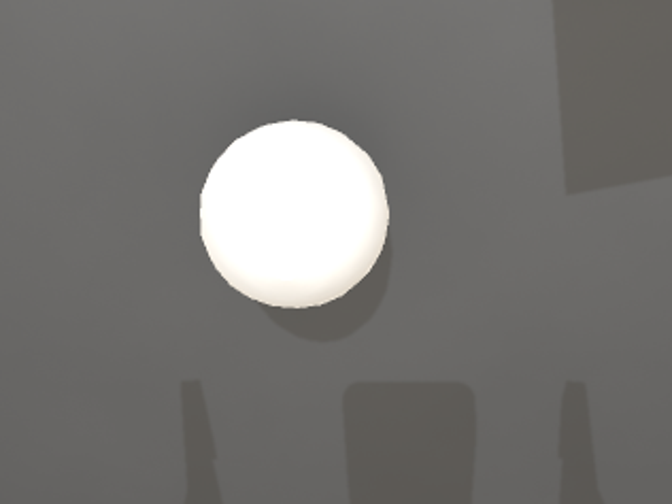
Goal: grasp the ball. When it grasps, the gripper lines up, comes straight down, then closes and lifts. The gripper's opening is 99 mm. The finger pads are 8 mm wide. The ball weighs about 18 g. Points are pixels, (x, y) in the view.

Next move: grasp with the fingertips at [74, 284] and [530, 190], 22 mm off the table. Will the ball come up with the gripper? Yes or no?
Yes
